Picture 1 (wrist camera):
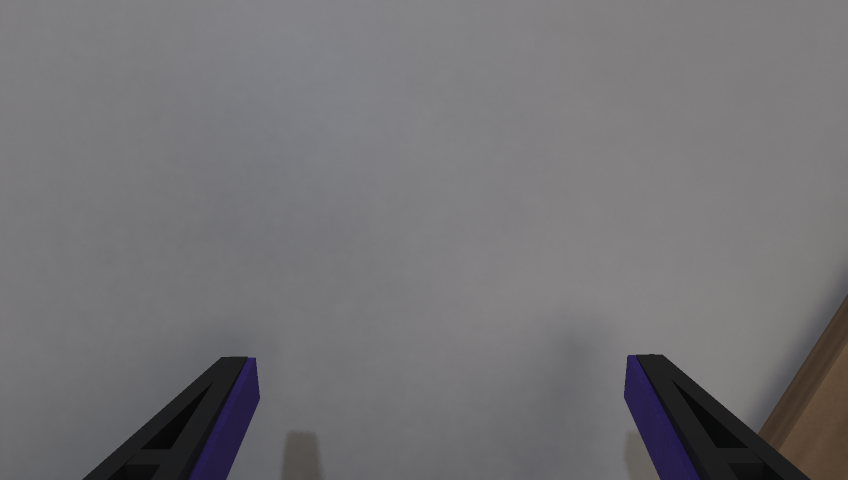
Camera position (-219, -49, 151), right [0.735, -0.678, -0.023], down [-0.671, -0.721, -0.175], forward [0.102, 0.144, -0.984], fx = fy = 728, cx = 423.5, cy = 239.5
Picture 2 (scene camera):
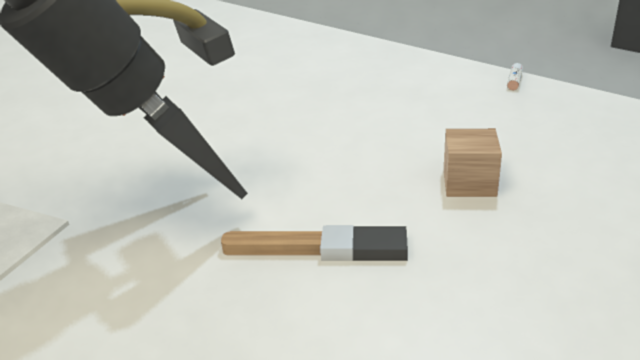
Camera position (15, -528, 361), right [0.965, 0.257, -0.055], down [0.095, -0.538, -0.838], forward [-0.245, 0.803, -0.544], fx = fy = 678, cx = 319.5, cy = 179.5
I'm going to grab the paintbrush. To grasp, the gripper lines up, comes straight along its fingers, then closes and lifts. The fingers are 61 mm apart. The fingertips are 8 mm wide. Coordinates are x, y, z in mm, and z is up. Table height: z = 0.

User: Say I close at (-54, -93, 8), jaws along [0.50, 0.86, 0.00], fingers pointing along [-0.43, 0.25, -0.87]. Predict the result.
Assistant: It slips out as the fingers close.
